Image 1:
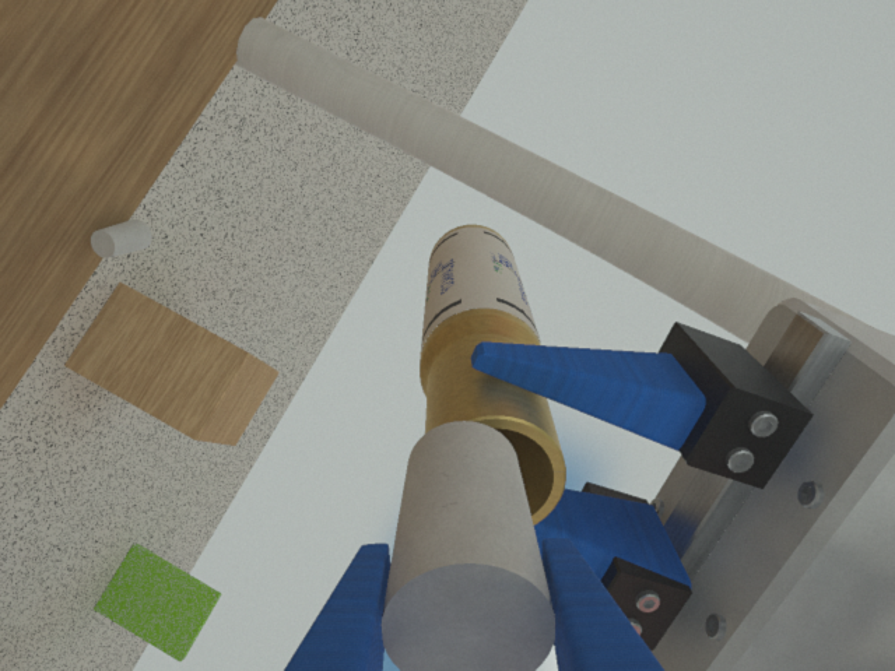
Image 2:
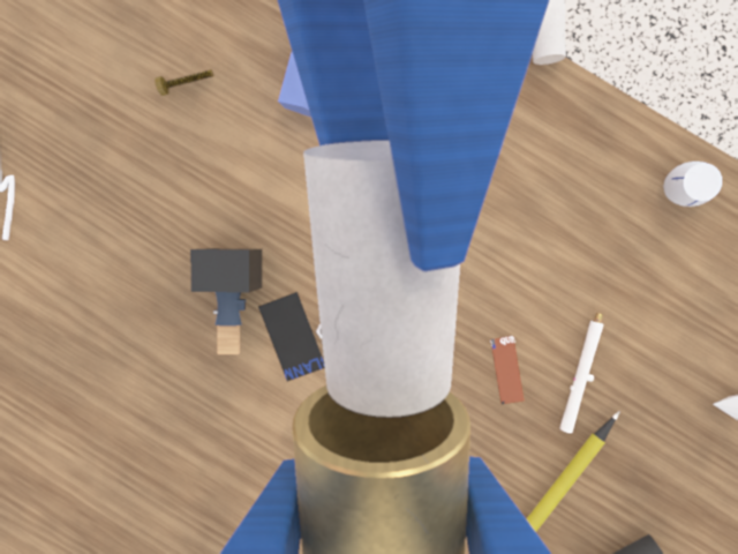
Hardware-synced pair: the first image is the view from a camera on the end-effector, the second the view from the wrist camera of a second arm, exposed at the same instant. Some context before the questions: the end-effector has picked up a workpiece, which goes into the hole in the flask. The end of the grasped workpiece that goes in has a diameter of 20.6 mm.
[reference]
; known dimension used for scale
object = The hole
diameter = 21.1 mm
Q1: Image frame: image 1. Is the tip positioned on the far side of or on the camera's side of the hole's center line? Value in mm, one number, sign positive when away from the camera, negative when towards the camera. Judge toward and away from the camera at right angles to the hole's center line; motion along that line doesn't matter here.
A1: -4.0
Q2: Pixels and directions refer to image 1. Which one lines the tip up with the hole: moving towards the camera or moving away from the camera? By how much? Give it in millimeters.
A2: away, 4.0 mm
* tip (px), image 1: [462, 469]
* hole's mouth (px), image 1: [494, 480]
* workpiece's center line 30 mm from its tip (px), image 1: [467, 600]
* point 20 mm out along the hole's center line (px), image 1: [502, 558]
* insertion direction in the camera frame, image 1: [0.00, -0.39, 0.92]
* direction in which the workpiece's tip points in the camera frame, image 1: [0.00, -0.39, 0.92]
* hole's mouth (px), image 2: [380, 415]
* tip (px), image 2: [388, 381]
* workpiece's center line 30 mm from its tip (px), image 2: [385, 188]
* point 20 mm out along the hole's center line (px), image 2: [378, 286]
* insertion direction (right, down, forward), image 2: [0.02, 0.94, 0.34]
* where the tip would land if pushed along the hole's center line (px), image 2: [388, 391]
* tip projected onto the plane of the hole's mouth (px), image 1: [462, 463]
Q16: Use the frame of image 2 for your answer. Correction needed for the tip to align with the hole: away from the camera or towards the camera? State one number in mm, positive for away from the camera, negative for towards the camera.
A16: -6.5
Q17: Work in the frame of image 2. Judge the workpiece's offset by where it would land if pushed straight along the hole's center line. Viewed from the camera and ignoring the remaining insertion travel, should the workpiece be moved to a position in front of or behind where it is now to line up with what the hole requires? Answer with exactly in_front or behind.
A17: in_front
